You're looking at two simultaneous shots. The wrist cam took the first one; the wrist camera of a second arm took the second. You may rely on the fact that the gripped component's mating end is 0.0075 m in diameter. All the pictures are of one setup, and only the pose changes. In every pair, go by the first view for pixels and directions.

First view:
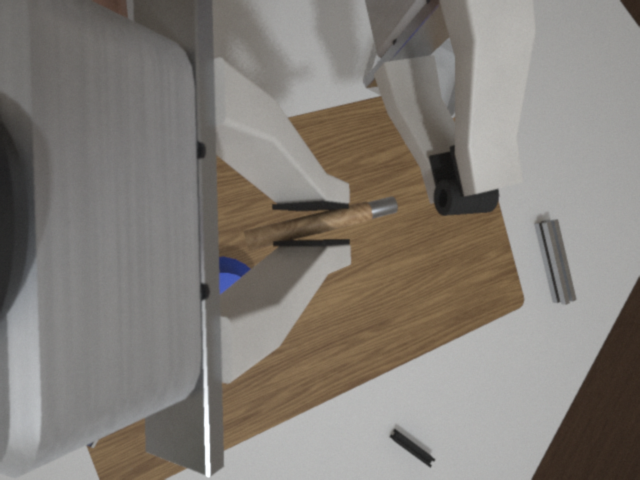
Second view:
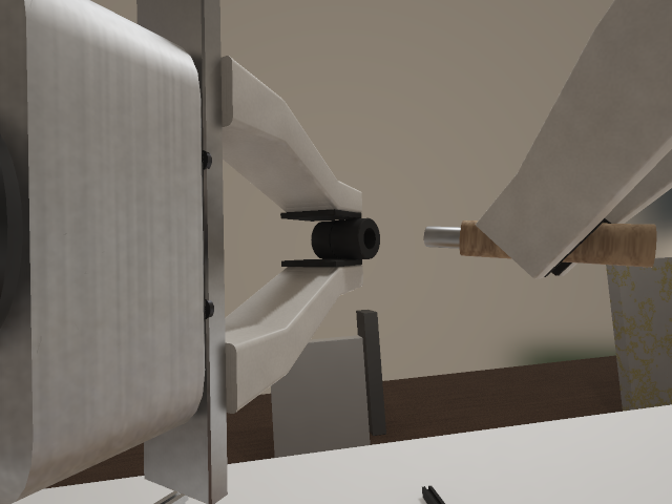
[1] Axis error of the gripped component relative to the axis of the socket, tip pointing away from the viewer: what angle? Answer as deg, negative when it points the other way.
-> -3.5

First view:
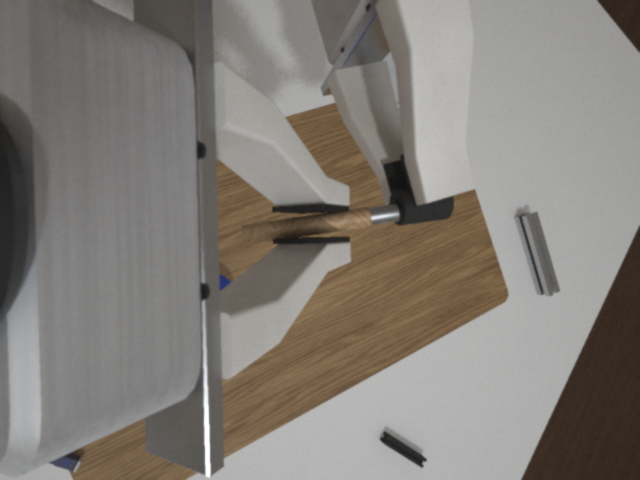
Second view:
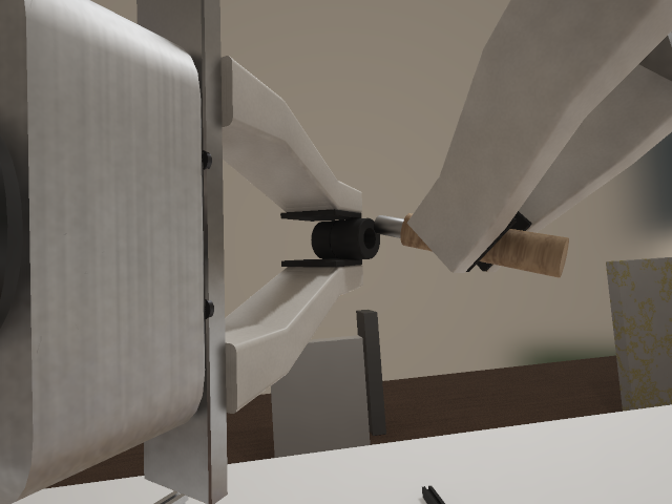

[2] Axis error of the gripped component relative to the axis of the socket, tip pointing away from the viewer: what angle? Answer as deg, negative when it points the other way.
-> -11.7

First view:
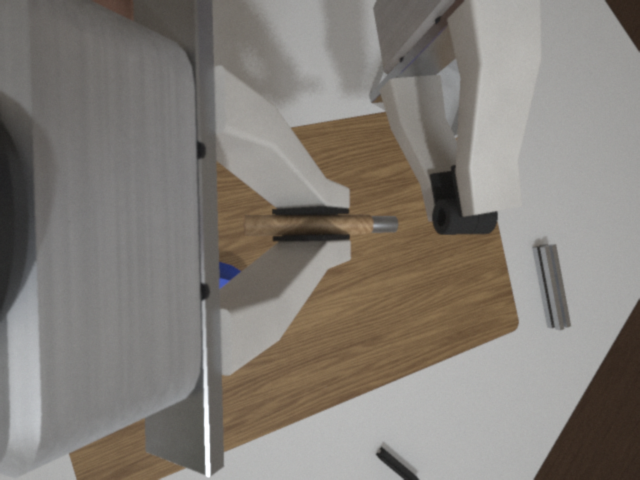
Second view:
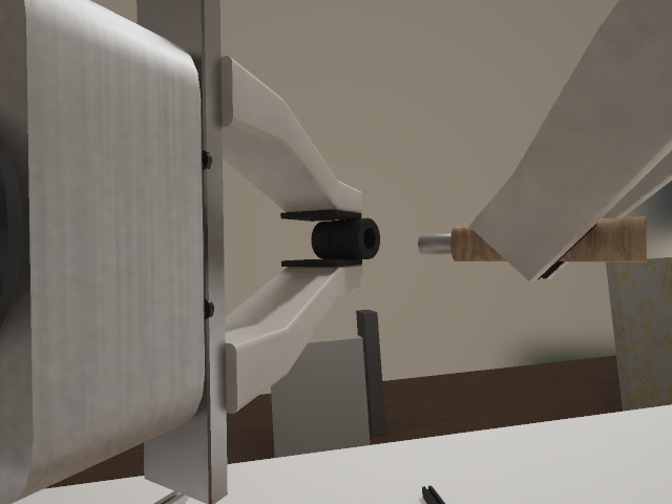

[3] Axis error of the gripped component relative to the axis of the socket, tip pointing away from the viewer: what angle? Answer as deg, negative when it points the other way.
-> 0.0

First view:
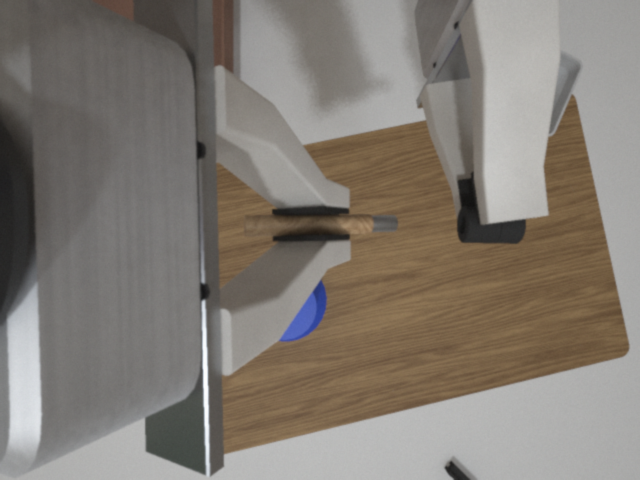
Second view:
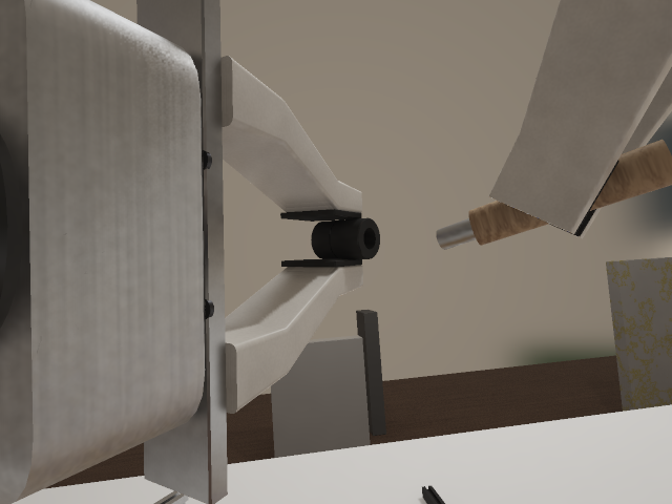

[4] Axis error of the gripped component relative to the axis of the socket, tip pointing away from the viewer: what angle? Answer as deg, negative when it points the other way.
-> +16.9

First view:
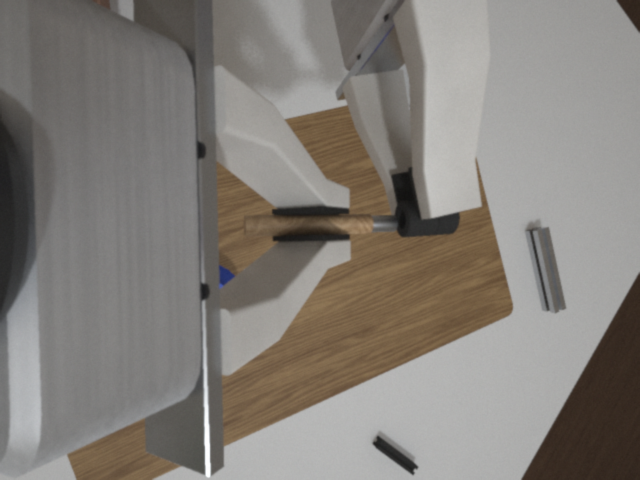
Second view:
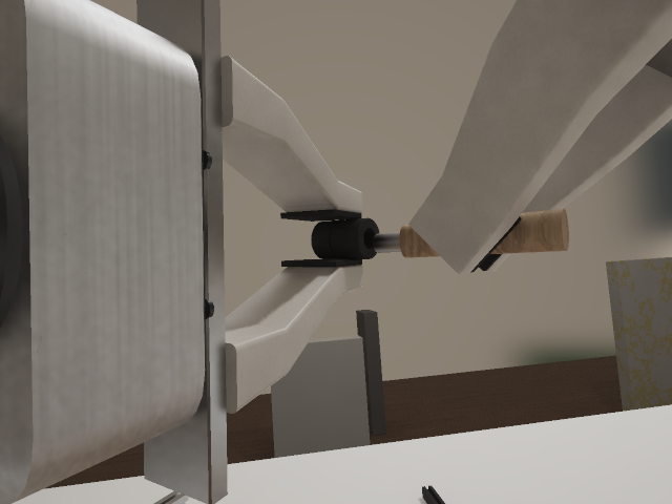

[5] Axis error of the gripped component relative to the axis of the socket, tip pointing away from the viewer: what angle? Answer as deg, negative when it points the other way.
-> +1.9

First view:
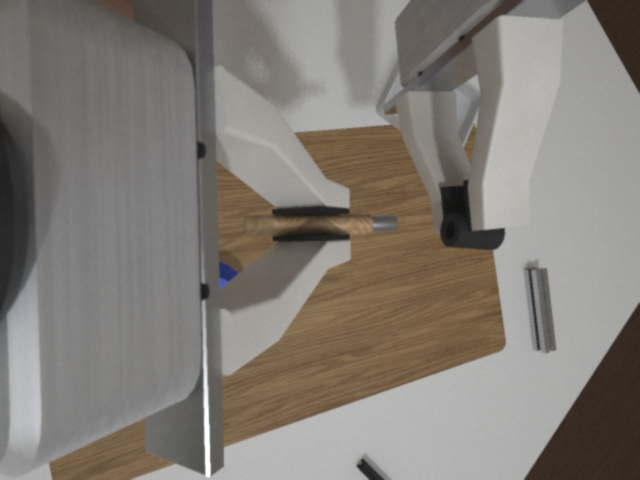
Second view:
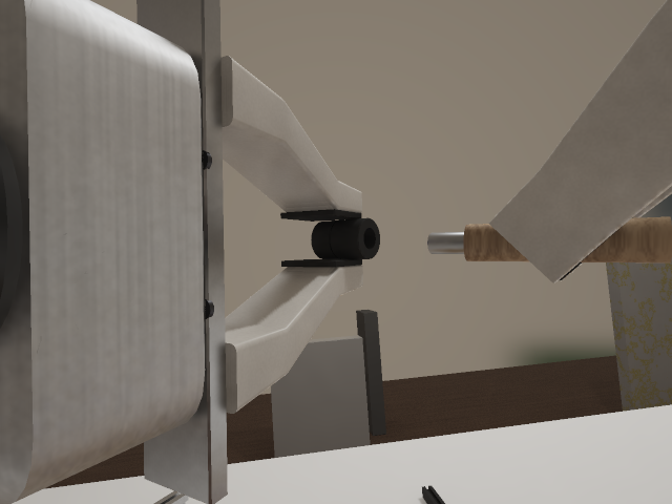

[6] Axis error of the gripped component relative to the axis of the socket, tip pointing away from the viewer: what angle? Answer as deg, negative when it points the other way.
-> -0.1
